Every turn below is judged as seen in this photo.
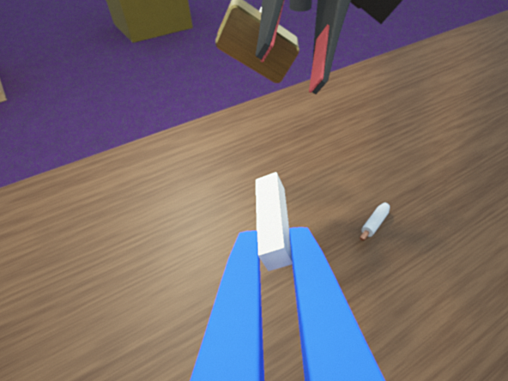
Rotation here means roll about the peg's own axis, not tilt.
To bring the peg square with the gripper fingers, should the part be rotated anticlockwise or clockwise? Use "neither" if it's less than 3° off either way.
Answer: clockwise
